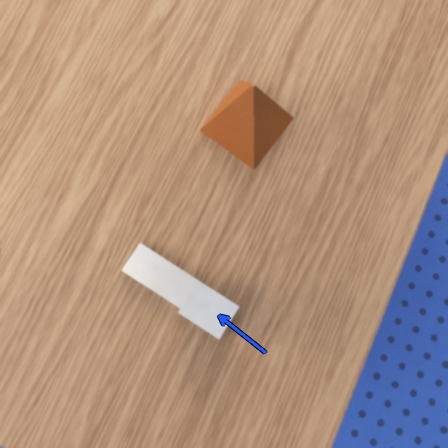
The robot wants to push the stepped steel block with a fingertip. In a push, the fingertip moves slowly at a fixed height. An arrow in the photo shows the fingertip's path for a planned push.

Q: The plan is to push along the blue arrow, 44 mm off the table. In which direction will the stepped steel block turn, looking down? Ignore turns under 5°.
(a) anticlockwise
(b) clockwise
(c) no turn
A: c
